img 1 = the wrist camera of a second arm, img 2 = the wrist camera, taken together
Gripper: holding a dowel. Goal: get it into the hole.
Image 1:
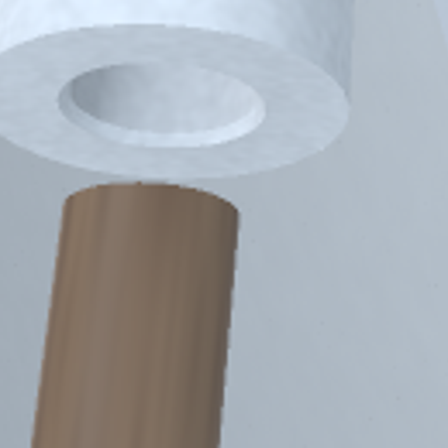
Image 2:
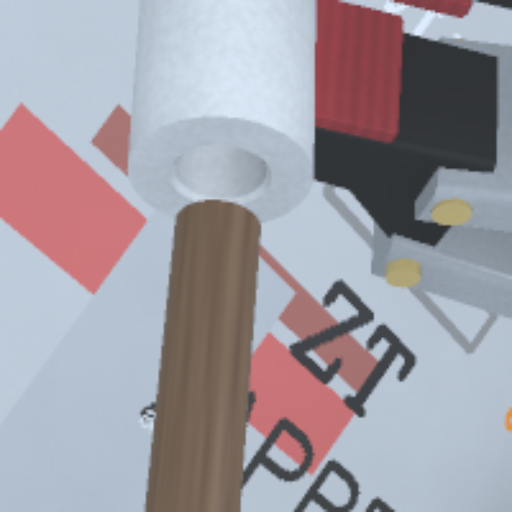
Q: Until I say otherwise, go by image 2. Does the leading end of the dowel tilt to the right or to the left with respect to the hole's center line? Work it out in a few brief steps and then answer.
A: Leading end at [218, 225]
20 mm back along its center line: [199, 434]
If it were straight, that would be at [208, 436]
The difference has a component of 9.4 px to the left
At about 12.04 px/mm, that's 9.4 / 12.04 = 0.8 mm
Its back end leans asin(0.8 / 20) = 2° that way, so its leading end points to the right
So: right
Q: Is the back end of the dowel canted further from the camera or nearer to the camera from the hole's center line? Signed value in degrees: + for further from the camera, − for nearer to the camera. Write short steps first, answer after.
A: If it were straight, the dowel would be seen about 58° from end-on
It's seen about 57° from end-on
Its back end leans 58 - 57 = 1° nearer to the camera, so its leading end points further from the camera
So: -1
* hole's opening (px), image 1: [162, 106]
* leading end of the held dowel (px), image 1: [151, 212]
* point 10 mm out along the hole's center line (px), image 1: [140, 324]
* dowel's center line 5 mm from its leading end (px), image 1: [139, 326]
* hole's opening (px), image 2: [220, 177]
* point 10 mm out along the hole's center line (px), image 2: [216, 275]
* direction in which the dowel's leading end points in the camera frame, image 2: [0.07, -0.95, 0.31]
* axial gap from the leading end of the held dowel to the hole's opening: 5.0 mm
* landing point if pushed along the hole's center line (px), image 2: [220, 177]
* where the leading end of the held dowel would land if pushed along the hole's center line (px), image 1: [162, 106]
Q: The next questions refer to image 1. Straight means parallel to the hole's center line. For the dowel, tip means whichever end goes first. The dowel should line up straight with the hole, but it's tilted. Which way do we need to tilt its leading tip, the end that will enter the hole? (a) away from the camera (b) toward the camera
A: a
